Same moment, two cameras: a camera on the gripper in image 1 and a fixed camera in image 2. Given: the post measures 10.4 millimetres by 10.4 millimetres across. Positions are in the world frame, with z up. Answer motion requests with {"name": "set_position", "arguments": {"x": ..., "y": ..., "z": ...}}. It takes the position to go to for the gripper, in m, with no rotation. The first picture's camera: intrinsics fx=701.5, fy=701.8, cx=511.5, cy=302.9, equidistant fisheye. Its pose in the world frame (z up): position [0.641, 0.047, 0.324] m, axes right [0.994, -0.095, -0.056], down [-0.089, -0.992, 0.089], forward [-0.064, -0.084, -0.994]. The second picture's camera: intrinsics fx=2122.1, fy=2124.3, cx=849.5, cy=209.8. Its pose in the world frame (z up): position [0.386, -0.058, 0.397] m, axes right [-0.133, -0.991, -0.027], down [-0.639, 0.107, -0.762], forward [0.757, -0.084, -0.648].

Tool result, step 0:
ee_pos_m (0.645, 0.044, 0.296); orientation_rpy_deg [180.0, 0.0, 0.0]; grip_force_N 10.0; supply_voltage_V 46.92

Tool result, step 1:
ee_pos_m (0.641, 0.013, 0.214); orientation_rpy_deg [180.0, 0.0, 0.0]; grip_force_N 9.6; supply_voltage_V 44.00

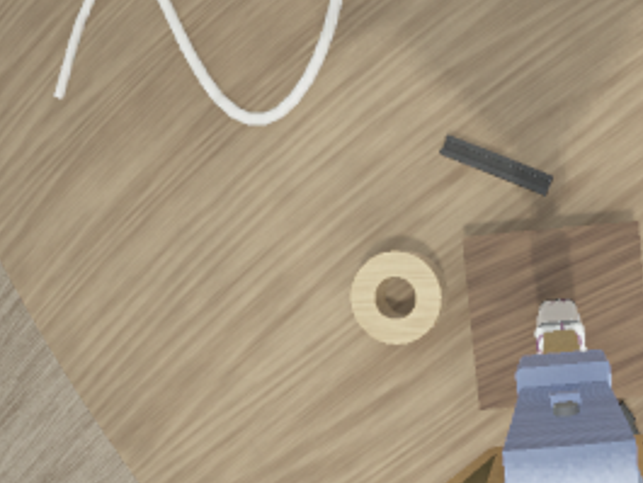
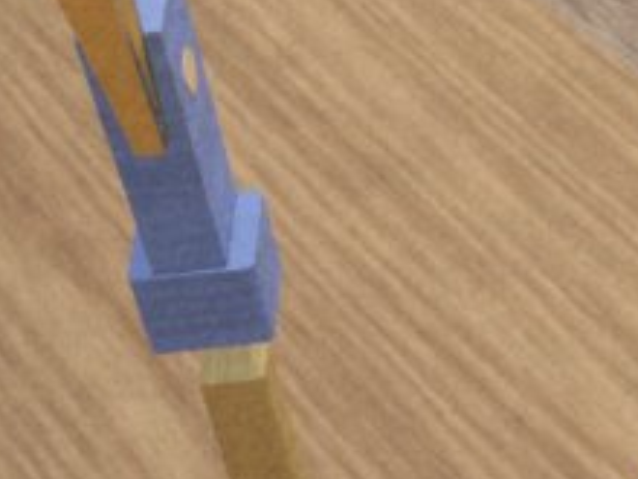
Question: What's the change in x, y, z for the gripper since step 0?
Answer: (-0.004, -0.031, -0.082)

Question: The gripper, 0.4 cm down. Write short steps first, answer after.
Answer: Now at (0.641, 0.013, 0.214)
Move by (0.000, 0.000, -0.004)
x: 0.641 + 0.000 = 0.641
y: 0.013 + 0.000 = 0.013
z: 0.214 - 0.004 = 0.210
Final answer: {"name": "set_position", "arguments": {"x": 0.641, "y": 0.013, "z": 0.210}}

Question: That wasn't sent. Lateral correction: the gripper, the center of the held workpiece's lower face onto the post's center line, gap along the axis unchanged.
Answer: {"name": "set_position", "arguments": {"x": 0.641, "y": 0.013, "z": 0.214}}
